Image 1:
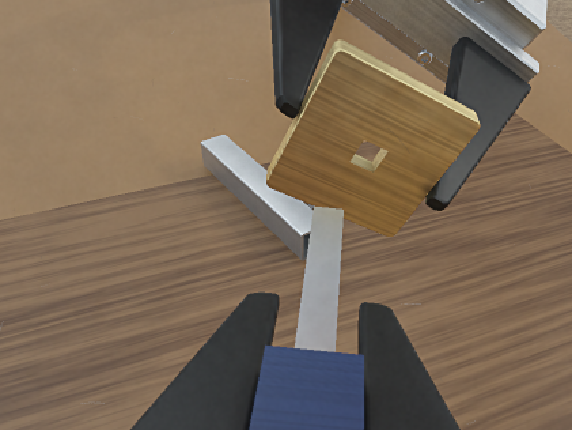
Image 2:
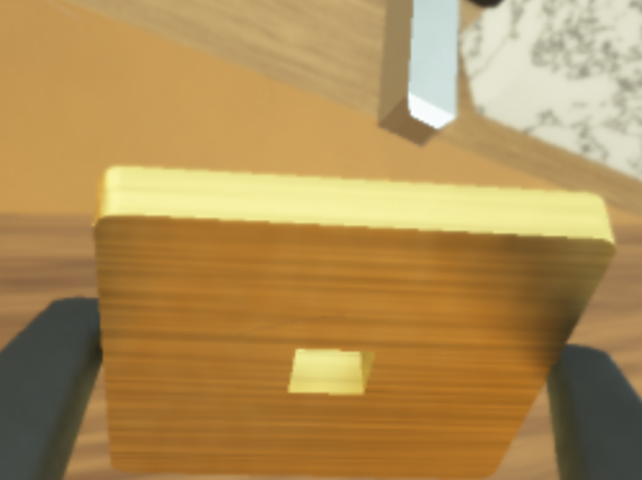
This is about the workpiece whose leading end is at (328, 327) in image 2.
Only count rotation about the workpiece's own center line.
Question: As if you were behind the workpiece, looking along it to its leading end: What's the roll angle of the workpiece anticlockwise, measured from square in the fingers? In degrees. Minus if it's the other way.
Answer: -4
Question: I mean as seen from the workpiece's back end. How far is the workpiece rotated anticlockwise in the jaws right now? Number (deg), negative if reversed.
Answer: -4
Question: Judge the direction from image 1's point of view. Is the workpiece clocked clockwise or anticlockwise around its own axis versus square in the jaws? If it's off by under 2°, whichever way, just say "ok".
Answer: anticlockwise
